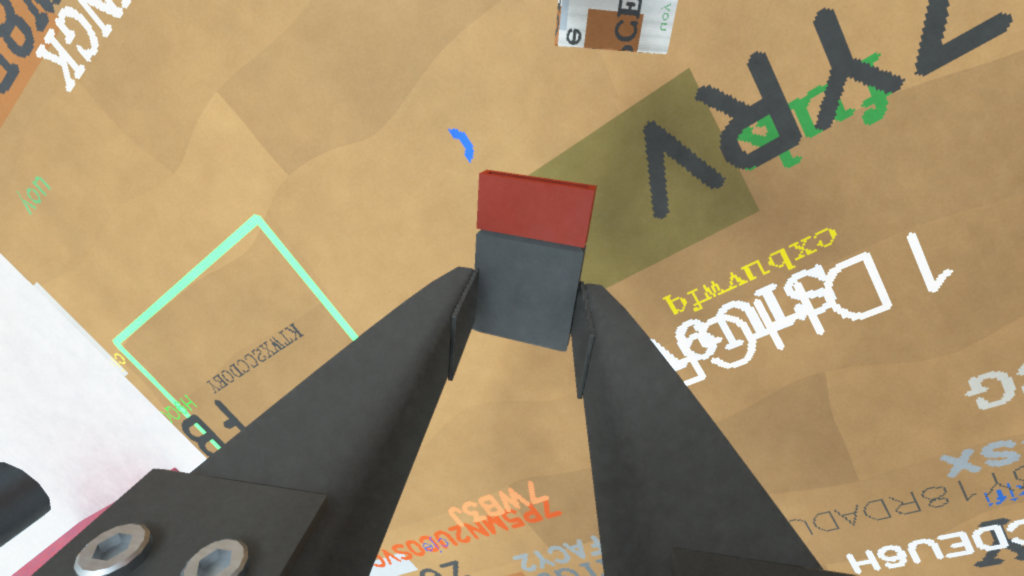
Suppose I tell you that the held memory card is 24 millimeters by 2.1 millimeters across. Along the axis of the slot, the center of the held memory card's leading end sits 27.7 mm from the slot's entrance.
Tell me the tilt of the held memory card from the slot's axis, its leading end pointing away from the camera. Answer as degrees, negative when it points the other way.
+2
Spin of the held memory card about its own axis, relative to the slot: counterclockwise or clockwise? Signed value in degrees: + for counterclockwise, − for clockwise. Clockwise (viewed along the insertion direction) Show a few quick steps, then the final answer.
Across its leading end, its midline runs from (555,45) to (664,54)
Matched to the slot, that would run from (553,47) to (674,53)
So it's rolled about 31° counterclockwise
Final answer: +31
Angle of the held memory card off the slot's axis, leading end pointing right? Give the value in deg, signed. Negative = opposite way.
+1
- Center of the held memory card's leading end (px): (611,50)
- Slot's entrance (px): (537,179)
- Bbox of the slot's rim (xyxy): [487, 171, 589, 188]
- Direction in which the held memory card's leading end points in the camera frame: [-0.06, 0.88, 0.47]
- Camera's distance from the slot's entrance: 10.2 cm
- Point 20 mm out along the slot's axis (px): (548,86)
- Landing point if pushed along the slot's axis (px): (588,186)
